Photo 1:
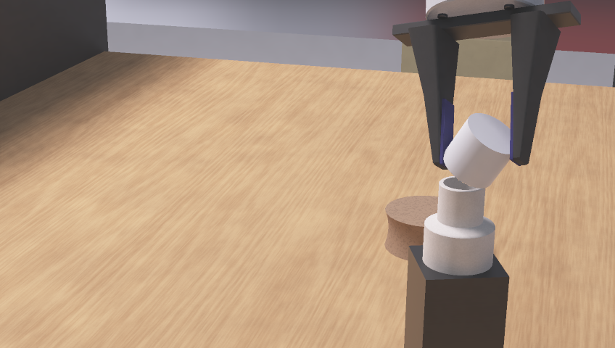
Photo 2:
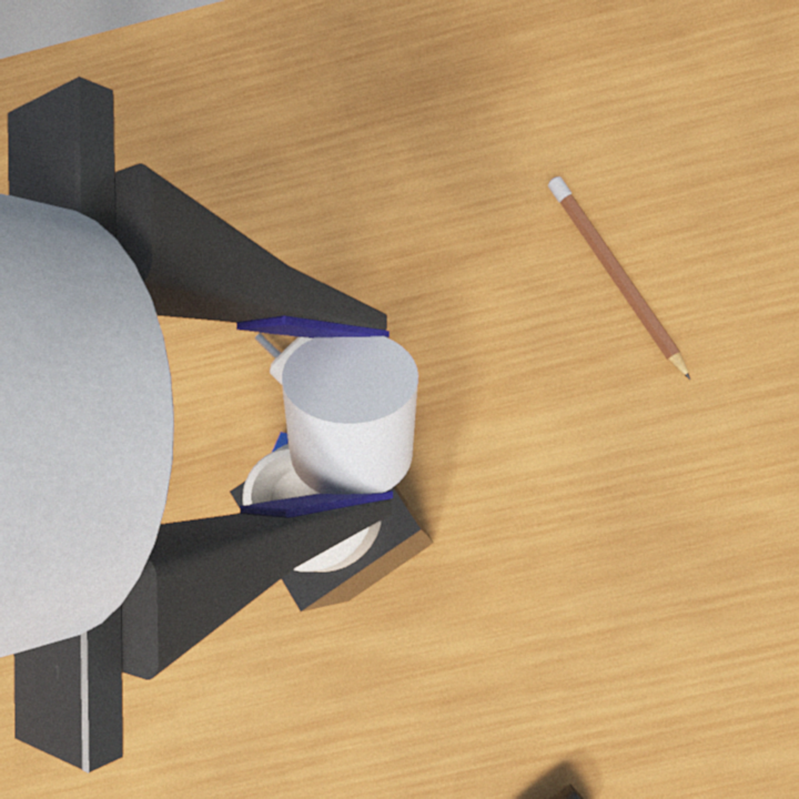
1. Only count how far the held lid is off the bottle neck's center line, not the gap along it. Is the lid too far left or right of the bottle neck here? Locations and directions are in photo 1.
right

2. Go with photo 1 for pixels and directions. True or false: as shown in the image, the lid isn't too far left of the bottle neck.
True

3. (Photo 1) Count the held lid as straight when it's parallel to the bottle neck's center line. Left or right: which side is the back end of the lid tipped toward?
Right

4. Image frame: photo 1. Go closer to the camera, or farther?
Farther.

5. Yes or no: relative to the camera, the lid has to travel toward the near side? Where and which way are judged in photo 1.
No

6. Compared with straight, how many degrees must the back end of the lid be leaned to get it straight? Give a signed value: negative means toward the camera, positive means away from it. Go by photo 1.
+17°

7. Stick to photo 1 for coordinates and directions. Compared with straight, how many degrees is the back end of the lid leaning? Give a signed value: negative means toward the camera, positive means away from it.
-17°

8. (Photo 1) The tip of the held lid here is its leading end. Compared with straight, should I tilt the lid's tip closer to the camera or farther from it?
Closer to the camera.
